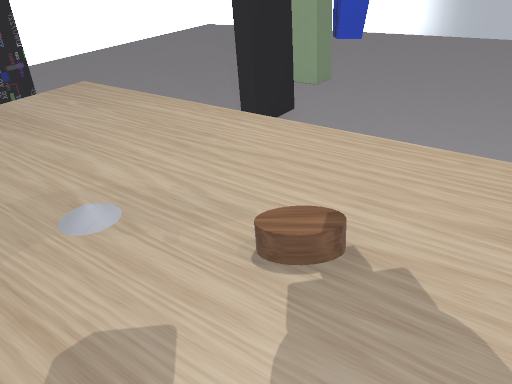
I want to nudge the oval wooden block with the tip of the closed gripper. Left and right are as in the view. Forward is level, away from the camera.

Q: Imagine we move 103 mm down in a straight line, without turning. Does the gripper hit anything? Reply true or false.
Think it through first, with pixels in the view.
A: Path of the gripper's tip: (347, 37) to (343, 169)
Height above the table: 146 mm to 43 mm
Nothing is in the way.
Answer: false
